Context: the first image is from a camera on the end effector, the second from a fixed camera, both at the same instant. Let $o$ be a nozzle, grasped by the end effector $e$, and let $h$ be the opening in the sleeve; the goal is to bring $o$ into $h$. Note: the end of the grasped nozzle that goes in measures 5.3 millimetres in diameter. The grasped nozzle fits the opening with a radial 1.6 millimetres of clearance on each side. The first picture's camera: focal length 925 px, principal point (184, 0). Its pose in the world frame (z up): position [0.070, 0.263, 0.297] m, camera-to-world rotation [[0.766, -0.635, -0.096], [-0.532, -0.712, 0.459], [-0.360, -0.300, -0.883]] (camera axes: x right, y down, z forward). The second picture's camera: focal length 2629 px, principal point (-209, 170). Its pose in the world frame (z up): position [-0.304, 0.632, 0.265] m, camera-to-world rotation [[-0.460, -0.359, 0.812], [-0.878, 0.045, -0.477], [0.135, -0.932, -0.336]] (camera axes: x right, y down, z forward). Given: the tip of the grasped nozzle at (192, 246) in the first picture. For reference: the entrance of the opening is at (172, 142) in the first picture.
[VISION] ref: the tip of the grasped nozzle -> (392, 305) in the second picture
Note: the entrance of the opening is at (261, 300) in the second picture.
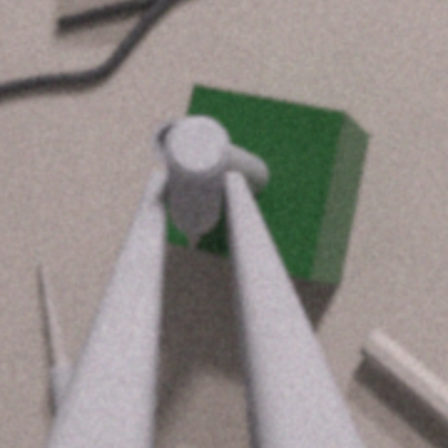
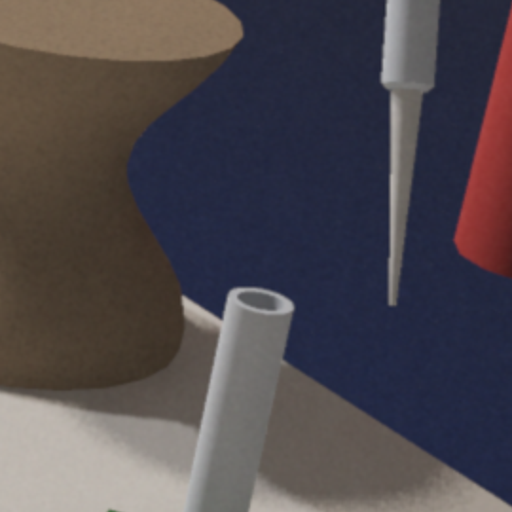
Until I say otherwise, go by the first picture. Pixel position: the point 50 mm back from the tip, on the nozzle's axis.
(195, 196)
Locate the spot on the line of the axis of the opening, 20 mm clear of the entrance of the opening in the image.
(137, 127)
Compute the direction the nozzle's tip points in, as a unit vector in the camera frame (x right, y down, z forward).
[0.00, 0.41, 0.91]
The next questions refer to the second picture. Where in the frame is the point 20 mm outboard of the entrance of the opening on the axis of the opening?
(283, 195)
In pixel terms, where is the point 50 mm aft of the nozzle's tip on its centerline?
(411, 24)
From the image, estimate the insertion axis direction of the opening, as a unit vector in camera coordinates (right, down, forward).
[-0.14, 0.93, 0.34]
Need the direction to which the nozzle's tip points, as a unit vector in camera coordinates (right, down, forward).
[-0.08, 1.00, -0.03]
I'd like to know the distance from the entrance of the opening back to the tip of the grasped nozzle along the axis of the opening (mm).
1.4 mm
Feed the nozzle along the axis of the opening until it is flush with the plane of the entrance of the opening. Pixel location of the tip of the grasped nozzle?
(391, 312)
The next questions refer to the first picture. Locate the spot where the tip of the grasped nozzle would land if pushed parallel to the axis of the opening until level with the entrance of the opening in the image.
(195, 246)
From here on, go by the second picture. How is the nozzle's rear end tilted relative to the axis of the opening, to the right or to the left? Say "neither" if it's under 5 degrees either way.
left
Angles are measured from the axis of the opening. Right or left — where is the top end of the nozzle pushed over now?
It is pushed over to the left.
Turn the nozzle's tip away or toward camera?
away
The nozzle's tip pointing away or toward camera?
toward
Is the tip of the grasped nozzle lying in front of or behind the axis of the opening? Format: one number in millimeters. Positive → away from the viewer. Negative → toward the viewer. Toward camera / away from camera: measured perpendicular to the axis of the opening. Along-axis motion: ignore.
8.7
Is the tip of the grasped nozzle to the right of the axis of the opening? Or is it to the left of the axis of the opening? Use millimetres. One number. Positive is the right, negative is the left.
22.4
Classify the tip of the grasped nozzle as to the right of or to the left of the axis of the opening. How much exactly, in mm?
right, 22.4 mm
